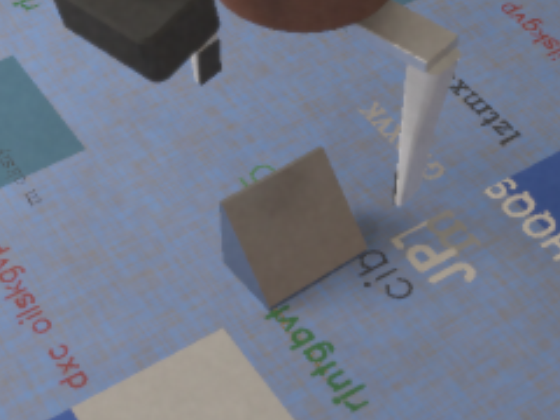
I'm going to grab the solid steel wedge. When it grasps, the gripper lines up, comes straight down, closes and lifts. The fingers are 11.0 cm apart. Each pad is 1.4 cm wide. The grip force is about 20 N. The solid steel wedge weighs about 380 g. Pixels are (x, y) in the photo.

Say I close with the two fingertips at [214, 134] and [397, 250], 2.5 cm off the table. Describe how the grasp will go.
It swings in the fingers, since they grip too far from its center of mass.
